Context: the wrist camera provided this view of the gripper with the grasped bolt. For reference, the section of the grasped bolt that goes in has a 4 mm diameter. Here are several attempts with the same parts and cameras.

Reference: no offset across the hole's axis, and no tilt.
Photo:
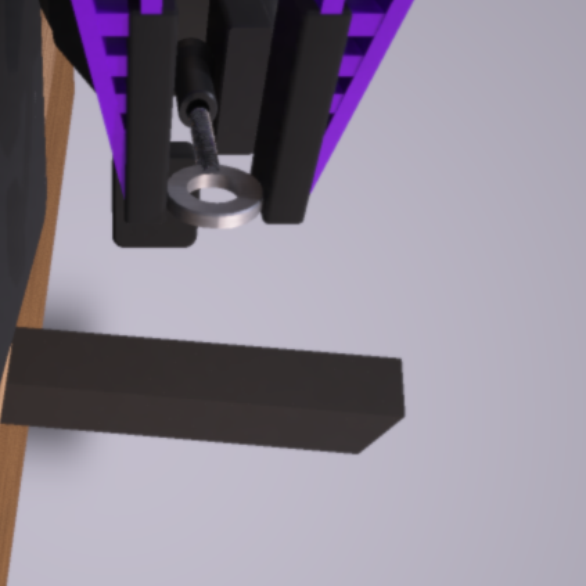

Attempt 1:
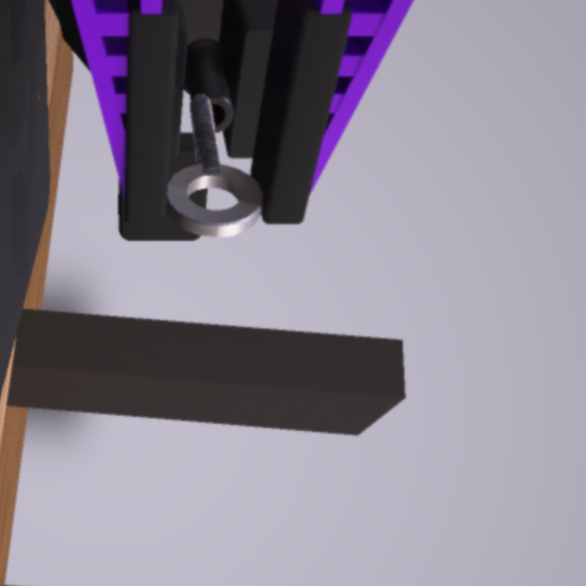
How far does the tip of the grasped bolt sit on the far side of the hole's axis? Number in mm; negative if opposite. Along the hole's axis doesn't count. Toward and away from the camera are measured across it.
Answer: -3.1
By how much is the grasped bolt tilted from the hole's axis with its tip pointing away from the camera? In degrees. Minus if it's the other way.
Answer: -5
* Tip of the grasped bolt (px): [199, 103]
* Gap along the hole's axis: 0.3 mm

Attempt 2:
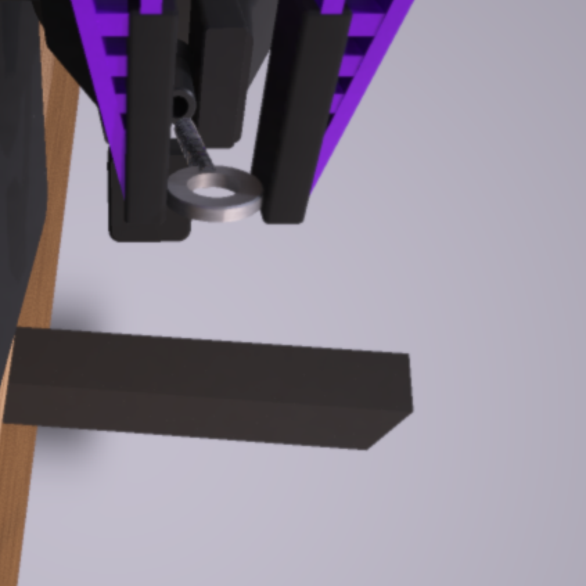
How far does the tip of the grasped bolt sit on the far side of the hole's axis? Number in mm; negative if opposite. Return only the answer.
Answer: -1.1
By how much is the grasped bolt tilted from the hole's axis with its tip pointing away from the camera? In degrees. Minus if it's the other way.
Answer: 4
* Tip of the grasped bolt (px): [183, 127]
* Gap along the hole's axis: 11.6 mm

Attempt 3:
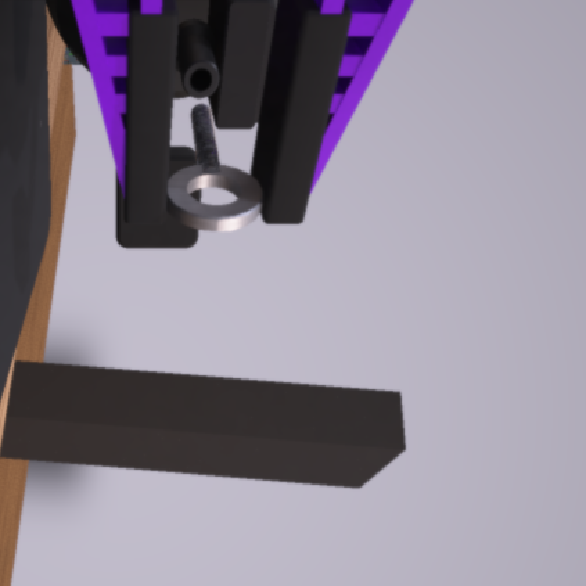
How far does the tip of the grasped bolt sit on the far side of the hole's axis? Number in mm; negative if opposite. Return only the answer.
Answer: 0.3
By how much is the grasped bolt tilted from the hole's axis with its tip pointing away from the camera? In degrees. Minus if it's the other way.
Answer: -5
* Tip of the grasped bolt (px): [200, 113]
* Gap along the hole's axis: 14.9 mm
